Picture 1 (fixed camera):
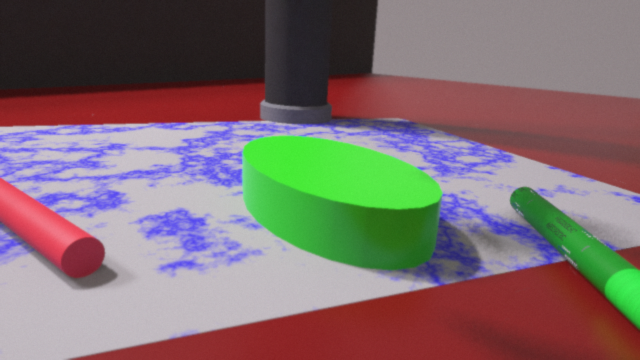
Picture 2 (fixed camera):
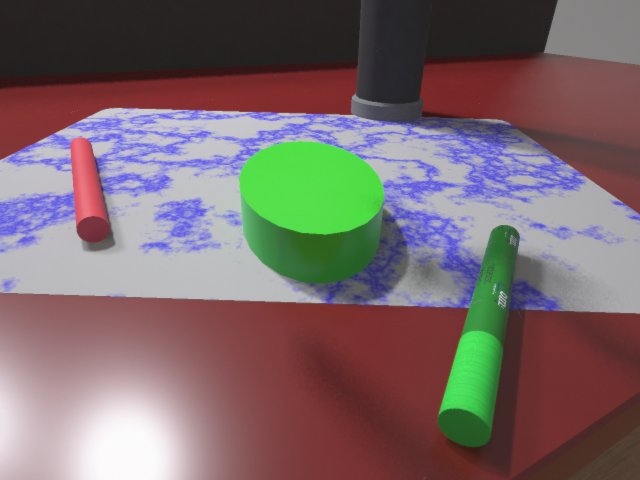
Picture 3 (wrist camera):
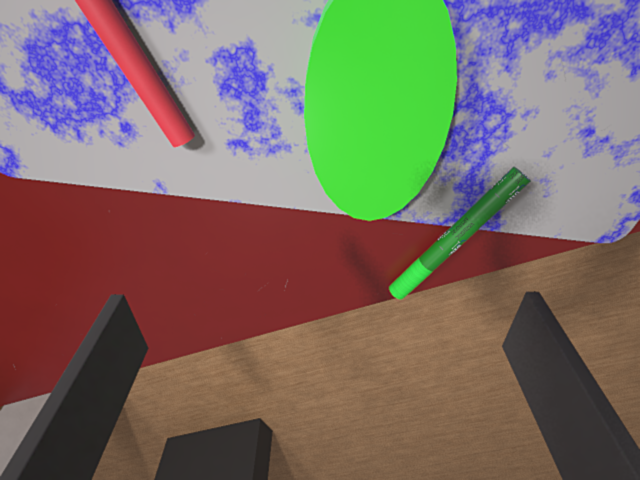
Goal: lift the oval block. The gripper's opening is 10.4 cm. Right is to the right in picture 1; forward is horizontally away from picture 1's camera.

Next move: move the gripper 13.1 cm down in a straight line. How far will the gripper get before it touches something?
All the way
